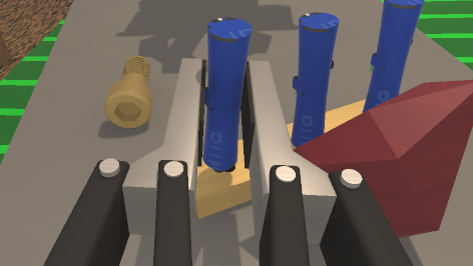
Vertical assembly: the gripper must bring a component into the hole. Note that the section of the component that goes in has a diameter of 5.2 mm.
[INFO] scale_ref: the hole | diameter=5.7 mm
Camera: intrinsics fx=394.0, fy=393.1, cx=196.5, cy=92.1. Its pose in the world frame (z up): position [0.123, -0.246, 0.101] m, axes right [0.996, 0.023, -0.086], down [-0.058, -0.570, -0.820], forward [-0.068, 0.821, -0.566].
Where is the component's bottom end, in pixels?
(219, 168)
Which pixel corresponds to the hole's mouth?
(228, 167)
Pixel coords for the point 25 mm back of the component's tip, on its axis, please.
(222, 122)
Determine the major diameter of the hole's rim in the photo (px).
14
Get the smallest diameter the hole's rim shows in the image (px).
10
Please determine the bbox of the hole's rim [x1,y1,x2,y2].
[221, 162, 235, 172]
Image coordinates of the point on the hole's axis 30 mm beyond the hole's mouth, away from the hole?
(225, 110)
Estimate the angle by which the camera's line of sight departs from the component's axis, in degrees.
42
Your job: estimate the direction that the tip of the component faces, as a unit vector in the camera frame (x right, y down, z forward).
[-0.02, 0.80, 0.60]
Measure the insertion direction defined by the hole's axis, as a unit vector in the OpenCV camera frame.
[0.09, 0.82, 0.57]
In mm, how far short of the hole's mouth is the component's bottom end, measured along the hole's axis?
3.0 mm
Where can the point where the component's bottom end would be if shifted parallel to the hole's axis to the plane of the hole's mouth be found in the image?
(219, 173)
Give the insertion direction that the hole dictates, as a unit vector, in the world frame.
[0.00, 0.00, -1.00]
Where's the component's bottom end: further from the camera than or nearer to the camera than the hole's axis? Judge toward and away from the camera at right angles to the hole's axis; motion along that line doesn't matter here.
Nearer
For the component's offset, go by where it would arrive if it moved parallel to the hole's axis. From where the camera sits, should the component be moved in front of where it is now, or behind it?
behind
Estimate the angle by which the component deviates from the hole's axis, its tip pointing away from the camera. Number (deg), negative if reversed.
+2
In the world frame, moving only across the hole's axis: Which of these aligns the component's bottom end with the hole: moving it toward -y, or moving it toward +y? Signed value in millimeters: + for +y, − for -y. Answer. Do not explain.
+3.3
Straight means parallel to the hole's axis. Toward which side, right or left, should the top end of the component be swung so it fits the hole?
left
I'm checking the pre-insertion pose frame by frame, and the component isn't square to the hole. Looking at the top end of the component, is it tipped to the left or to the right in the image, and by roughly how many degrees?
To the right, about 6°
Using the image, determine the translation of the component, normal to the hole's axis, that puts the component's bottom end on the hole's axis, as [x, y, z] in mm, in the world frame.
[3.9, 3.3, 0.0]
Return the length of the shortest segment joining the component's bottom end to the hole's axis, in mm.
5.1
